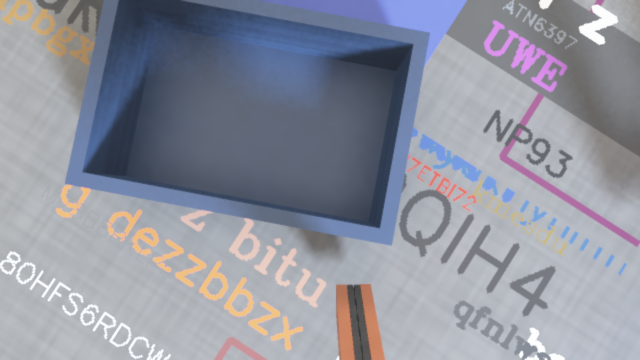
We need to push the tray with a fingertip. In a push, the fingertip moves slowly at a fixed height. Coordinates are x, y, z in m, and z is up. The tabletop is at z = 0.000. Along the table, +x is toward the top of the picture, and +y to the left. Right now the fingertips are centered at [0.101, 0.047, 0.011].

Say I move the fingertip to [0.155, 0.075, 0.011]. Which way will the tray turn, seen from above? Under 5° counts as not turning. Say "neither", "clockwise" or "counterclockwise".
counterclockwise
